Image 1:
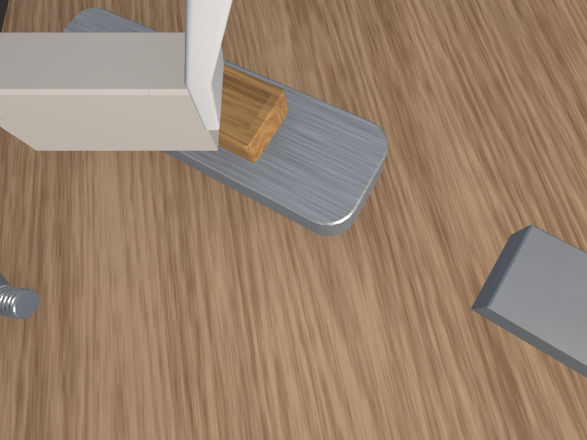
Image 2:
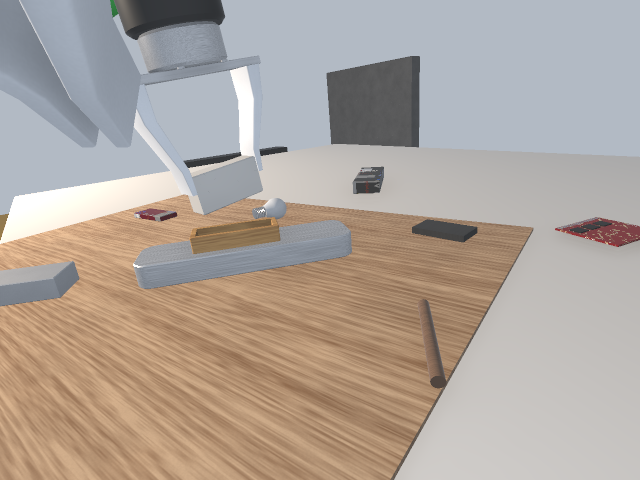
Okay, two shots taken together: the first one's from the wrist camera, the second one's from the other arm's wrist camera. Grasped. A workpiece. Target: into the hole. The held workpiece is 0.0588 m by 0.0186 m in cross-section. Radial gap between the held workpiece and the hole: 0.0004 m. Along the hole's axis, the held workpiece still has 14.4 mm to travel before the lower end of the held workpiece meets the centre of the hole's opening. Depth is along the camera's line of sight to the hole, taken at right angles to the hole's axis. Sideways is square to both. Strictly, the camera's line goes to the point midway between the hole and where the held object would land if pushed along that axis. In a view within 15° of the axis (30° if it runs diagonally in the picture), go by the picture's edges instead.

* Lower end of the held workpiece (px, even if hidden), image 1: [132, 126]
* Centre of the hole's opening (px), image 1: [194, 85]
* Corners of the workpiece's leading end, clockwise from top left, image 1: [51, 104], [218, 104], [215, 149], [42, 149]
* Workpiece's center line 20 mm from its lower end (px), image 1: [100, 89]
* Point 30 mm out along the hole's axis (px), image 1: [155, 22]
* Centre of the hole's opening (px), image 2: [234, 227]
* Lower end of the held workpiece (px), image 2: [229, 201]
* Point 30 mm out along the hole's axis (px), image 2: [228, 189]
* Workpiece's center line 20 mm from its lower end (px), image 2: [223, 179]
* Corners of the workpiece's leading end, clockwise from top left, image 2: [195, 212], [251, 189], [261, 191], [205, 215]
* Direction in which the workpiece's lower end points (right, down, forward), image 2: [0.19, 0.89, 0.41]
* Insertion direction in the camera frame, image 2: [0.09, 0.94, 0.34]
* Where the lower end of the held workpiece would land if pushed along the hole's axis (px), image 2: [232, 217]
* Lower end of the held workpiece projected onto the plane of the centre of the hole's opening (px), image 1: [153, 147]
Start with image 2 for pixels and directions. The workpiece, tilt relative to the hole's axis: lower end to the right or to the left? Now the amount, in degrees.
Right, 7 deg
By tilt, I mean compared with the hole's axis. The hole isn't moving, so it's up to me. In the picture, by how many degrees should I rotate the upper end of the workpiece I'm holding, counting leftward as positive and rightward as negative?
-7°
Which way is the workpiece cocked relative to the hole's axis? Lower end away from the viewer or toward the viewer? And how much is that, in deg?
Away, 3 deg
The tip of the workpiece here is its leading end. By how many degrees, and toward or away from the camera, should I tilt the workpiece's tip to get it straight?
3 degrees, toward the camera.
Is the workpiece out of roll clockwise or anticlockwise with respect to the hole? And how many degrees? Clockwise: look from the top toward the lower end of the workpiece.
Anticlockwise, 30 deg
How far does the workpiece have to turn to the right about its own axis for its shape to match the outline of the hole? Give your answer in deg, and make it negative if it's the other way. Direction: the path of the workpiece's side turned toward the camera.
-30
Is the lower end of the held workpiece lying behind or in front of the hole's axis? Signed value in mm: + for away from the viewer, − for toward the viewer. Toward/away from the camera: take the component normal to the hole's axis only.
29.2
